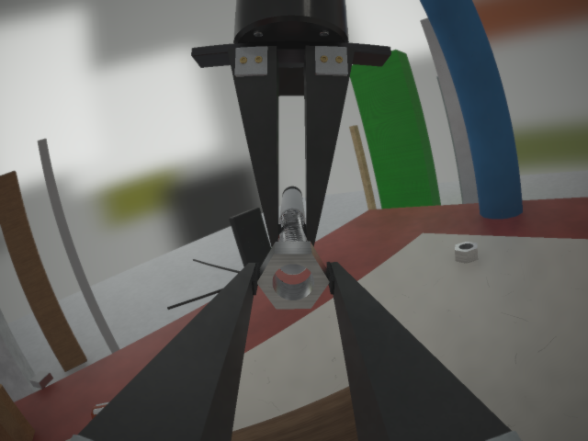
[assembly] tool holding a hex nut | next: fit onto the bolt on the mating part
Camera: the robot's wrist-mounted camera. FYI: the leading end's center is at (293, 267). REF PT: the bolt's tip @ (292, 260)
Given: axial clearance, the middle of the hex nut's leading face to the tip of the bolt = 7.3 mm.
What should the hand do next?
It's lined up and straight, so guide it straight on.
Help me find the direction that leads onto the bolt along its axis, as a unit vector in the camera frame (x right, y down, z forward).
[-0.01, -0.30, 0.95]
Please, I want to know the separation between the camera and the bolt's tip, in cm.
14.1 cm
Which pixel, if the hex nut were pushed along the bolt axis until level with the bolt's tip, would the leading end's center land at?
(292, 260)
